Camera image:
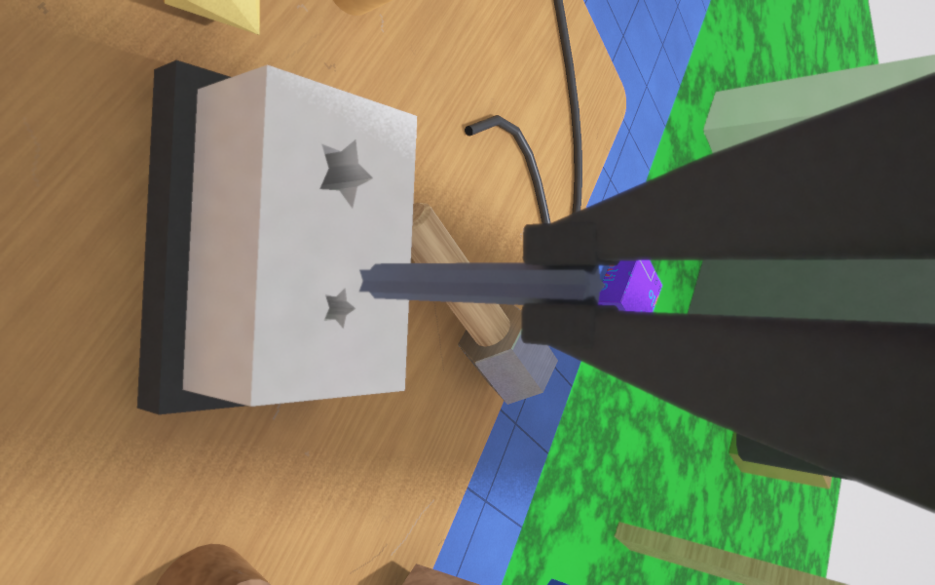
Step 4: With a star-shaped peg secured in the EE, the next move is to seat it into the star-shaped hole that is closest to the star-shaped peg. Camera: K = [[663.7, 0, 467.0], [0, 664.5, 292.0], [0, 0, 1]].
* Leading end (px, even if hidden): [369, 280]
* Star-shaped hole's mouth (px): [338, 308]
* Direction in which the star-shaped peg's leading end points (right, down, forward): [-0.76, -0.02, 0.64]
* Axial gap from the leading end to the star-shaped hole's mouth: 12.0 mm
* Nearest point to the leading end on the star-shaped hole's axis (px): [370, 309]
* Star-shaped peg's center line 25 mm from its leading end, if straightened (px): [446, 282]
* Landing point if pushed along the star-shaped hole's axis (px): [337, 280]
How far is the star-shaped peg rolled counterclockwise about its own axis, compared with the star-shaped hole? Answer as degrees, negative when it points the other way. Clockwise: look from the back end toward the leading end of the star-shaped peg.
2
